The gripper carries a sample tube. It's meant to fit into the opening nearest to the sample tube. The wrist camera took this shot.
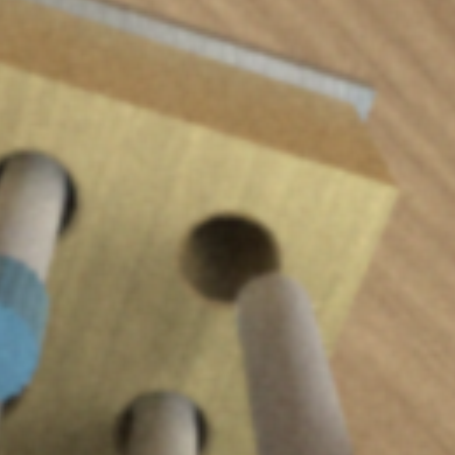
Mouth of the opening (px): (227, 261)
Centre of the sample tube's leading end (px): (272, 304)
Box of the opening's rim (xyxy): [180, 217, 275, 305]
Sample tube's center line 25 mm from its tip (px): (296, 418)
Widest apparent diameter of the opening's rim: 95 px
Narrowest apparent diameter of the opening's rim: 87 px
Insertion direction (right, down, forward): [0.03, -0.37, 0.93]
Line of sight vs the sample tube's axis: 25.7 degrees
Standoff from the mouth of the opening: 18.1 mm
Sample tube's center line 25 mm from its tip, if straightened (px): (292, 411)
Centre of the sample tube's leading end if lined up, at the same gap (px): (235, 320)
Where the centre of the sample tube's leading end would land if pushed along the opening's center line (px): (261, 247)
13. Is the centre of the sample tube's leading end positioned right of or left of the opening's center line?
Right
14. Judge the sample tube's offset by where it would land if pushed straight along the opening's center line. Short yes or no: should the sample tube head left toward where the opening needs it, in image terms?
Yes
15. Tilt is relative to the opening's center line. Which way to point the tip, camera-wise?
Away from the camera.
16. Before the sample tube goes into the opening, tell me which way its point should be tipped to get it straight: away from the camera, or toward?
Away
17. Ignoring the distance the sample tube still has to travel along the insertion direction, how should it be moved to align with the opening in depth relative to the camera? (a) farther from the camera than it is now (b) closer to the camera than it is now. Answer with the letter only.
a
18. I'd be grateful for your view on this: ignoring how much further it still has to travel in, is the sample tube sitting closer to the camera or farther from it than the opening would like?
closer
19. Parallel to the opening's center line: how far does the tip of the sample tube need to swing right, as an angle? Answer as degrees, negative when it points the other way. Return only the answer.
0.6
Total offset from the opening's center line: 4.5 mm
